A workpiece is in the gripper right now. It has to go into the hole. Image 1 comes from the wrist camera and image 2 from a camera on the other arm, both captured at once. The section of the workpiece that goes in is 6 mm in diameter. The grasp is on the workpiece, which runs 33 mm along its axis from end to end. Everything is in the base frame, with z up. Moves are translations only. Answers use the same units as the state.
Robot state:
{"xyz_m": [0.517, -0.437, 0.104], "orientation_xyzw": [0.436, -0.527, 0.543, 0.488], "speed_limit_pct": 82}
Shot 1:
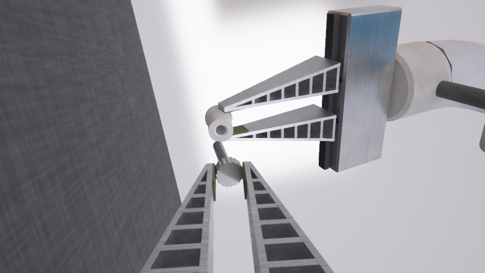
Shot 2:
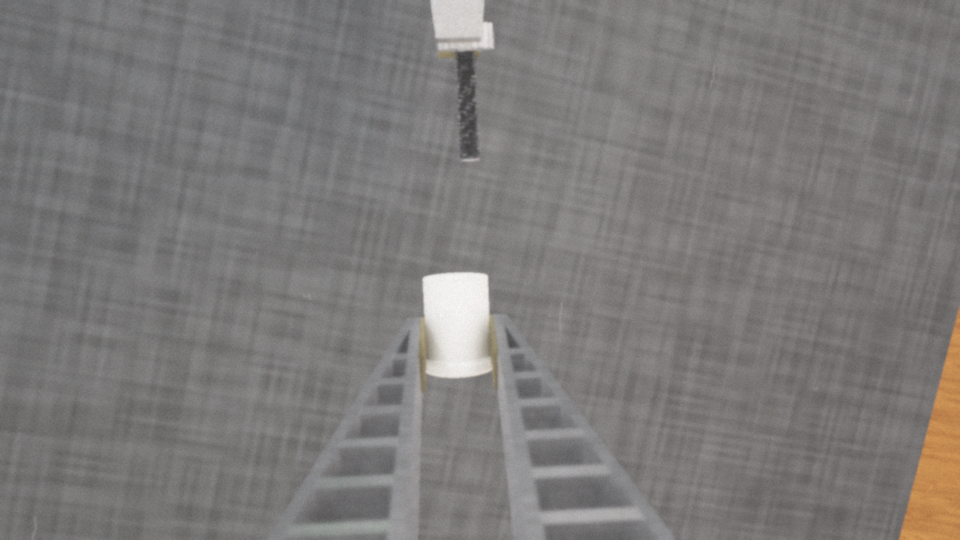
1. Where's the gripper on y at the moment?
-0.437 m

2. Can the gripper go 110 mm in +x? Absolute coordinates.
[0.627, -0.437, 0.104]
